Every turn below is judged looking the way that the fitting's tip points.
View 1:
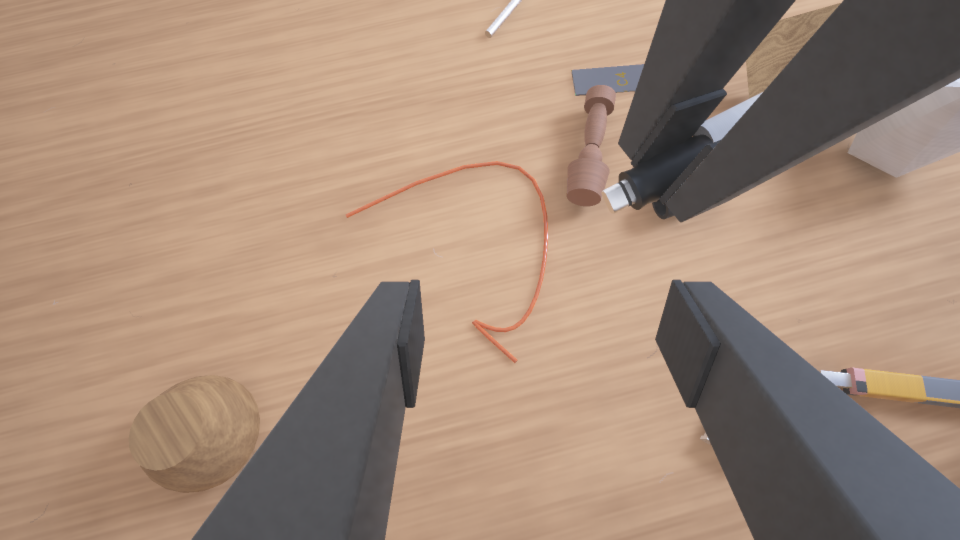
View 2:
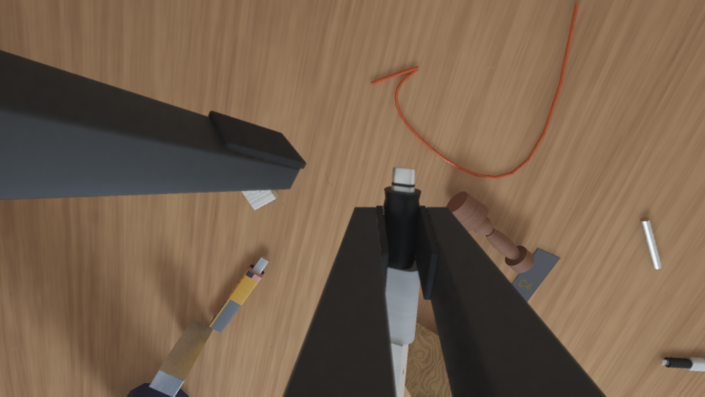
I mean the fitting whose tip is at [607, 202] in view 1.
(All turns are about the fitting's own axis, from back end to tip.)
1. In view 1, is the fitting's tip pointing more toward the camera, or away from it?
Toward

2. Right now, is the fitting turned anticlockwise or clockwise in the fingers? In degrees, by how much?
Anticlockwise, 23°
